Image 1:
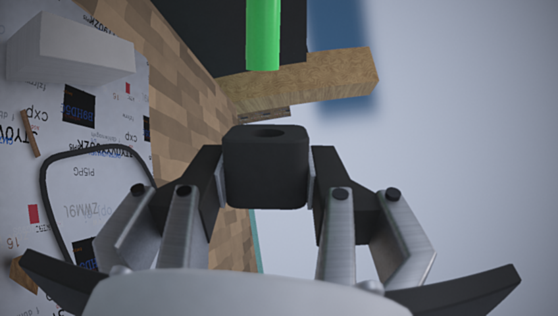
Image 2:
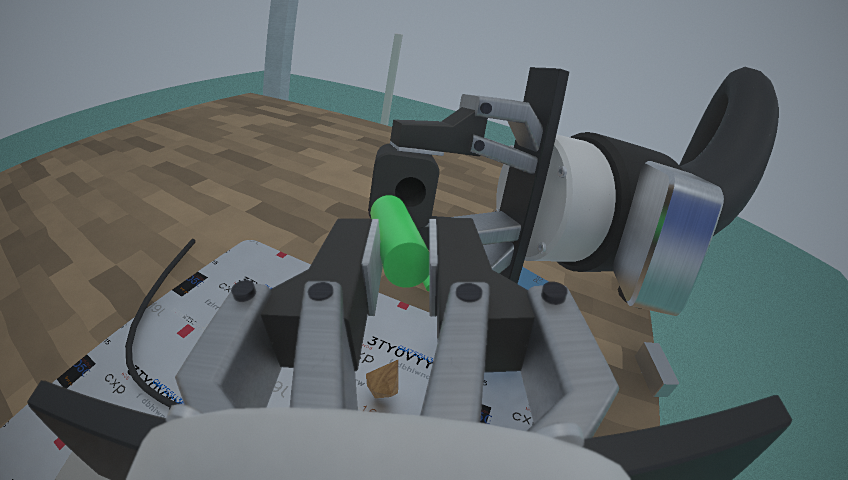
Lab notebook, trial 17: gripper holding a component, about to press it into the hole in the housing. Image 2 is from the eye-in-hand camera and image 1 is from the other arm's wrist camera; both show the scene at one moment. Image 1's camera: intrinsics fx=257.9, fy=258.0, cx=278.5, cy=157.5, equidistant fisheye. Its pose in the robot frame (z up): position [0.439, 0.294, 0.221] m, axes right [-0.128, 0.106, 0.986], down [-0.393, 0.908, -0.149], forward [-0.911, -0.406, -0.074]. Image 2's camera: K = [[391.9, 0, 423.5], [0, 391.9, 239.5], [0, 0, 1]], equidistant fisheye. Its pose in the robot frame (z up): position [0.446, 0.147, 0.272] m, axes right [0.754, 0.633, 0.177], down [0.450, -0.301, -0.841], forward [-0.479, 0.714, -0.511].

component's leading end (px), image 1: (262, 68)
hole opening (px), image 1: (267, 132)
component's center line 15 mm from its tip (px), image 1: (262, 26)
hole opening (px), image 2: (410, 192)
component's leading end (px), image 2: (388, 212)
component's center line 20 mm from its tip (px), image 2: (396, 234)
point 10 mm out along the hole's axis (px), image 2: (411, 199)
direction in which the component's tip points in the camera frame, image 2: [-0.20, -0.37, 0.91]
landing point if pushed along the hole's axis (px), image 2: (388, 194)
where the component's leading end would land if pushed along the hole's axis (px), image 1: (262, 127)

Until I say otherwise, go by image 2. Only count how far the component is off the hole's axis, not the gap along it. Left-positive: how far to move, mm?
-8.1 mm

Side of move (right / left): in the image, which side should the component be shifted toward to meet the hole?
Right

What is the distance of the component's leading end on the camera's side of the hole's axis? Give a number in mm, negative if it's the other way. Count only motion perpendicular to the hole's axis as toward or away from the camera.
-0.3

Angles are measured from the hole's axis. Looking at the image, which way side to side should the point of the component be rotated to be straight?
Right

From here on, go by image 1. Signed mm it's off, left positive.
1.5 mm

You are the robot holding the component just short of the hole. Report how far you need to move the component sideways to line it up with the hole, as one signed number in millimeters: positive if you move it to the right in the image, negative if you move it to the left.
+1.5 mm
